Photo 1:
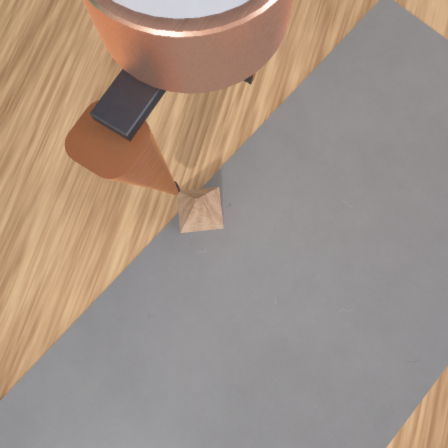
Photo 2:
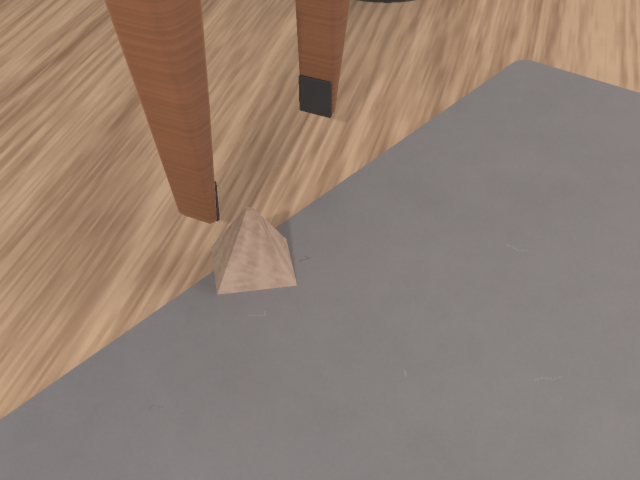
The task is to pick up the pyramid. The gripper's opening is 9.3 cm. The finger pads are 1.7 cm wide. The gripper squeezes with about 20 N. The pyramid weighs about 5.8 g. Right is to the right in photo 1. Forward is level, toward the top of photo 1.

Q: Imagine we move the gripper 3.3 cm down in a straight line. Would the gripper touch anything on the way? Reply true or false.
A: true
